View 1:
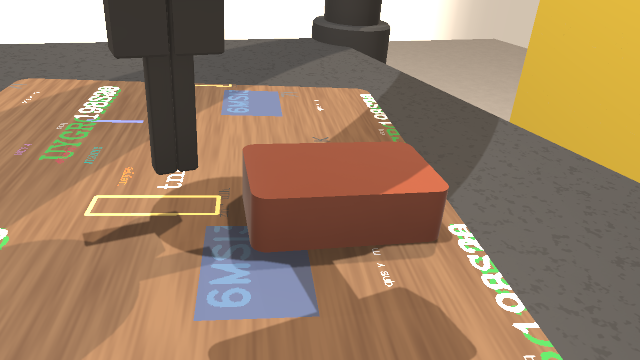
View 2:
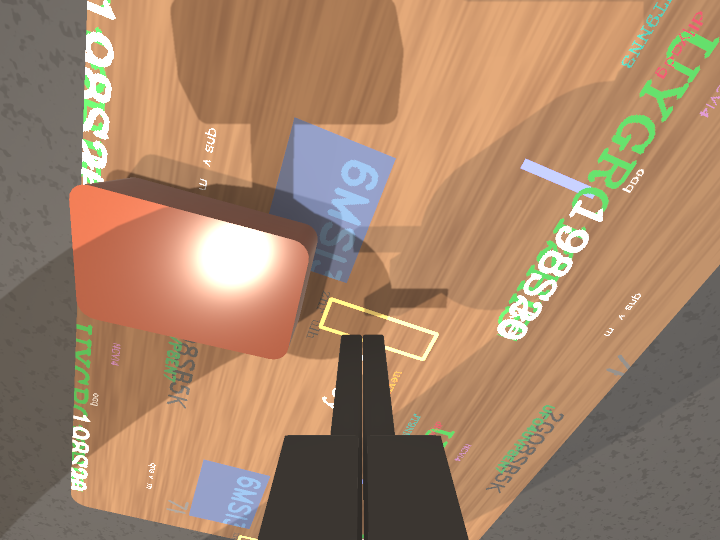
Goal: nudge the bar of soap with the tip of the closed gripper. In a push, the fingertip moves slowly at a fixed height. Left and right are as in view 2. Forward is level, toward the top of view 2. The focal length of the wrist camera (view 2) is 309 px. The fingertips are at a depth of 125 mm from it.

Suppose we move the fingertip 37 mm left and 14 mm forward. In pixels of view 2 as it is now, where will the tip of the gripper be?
[267, 313]

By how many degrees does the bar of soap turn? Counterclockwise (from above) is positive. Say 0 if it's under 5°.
0
